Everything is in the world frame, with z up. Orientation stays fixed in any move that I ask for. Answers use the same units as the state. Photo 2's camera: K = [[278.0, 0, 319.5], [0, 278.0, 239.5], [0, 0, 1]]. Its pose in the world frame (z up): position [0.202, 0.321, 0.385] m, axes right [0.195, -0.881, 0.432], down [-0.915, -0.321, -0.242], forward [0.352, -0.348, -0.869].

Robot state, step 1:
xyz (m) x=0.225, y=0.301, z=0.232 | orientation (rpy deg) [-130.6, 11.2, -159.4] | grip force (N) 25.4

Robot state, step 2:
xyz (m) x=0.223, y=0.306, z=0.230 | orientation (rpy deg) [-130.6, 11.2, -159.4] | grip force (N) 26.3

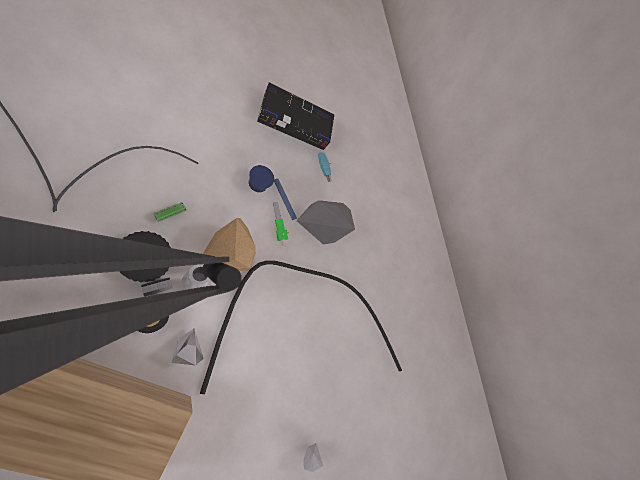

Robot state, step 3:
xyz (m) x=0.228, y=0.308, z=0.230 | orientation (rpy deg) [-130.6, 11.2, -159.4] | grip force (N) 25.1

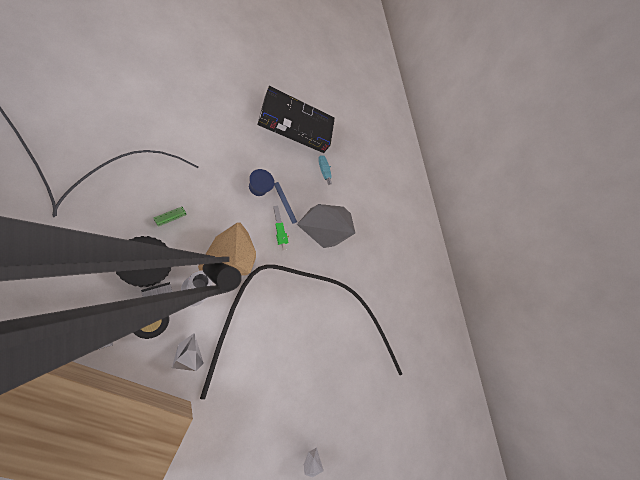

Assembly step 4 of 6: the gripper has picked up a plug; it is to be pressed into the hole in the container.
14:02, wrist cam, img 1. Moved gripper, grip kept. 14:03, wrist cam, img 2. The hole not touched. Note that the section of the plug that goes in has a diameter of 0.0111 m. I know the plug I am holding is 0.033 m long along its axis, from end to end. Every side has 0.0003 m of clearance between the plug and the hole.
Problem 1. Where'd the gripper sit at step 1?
x=0.225, y=0.301, z=0.232

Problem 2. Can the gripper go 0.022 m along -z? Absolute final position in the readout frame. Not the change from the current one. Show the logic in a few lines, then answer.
Now at x=0.228, y=0.308, z=0.230
Move by x=0.000, y=0.000, z=-0.022
x: 0.228 + 0.000 = 0.228
y: 0.308 + 0.000 = 0.308
z: 0.230 - 0.022 = 0.208
=> x=0.228, y=0.308, z=0.208

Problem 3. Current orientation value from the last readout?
[-130.6, 11.2, -159.4]
